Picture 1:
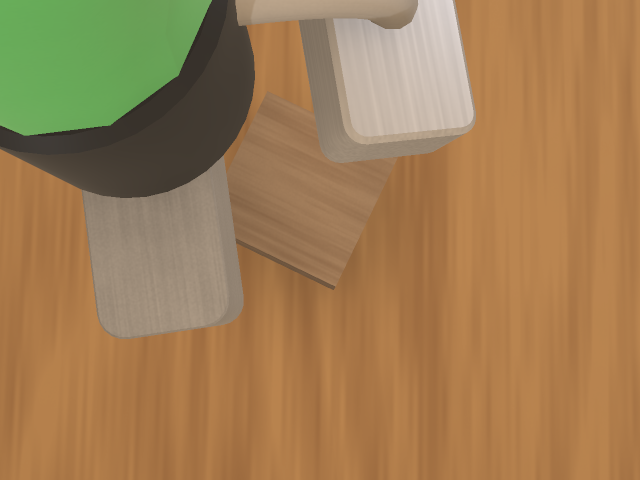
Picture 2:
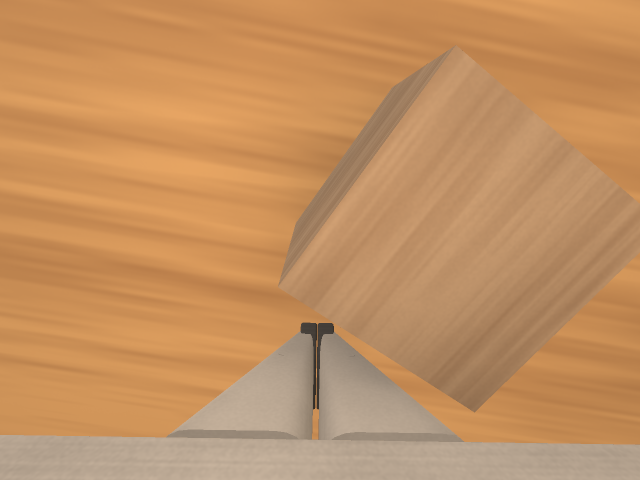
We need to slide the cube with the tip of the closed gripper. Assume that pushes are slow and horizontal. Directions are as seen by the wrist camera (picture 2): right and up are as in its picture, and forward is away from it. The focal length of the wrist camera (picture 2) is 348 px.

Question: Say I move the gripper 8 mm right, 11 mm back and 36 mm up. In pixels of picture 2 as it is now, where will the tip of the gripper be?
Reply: [345, 227]

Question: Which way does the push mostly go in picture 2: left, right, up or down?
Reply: up

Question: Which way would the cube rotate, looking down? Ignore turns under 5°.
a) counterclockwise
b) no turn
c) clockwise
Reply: c

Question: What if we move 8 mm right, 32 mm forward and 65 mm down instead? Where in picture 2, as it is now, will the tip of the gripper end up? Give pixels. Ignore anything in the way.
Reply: [336, 470]

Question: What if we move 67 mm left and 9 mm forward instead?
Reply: [128, 331]
